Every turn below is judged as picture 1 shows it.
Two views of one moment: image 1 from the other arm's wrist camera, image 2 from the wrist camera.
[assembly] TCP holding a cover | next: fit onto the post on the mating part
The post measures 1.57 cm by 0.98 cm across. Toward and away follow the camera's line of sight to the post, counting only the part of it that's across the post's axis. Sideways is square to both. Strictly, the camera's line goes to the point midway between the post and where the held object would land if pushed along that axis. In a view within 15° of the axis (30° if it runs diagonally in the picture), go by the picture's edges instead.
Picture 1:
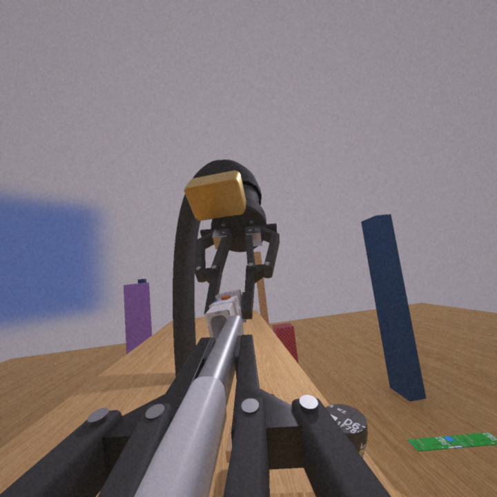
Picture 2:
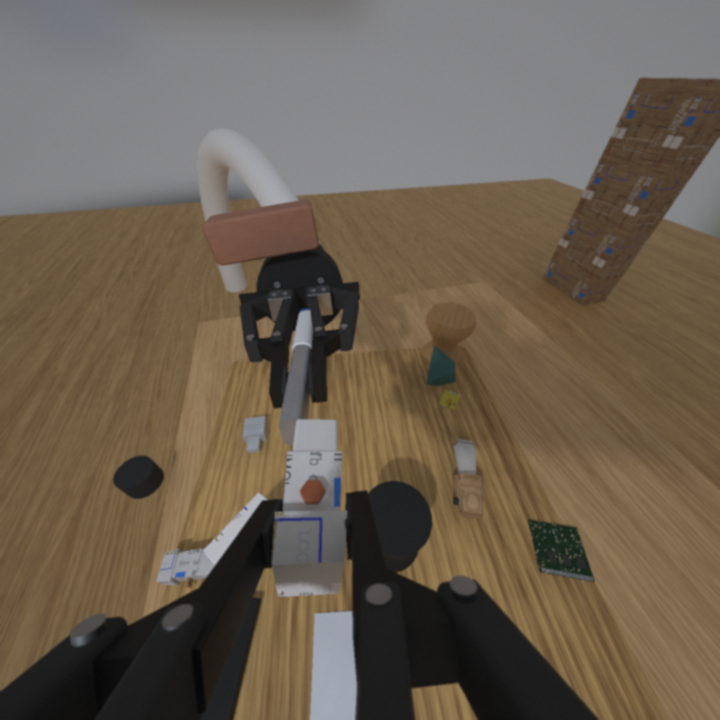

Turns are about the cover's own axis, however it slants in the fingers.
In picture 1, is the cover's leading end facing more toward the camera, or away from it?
toward
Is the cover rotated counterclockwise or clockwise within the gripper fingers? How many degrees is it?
counterclockwise, 8°
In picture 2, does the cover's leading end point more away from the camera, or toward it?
away
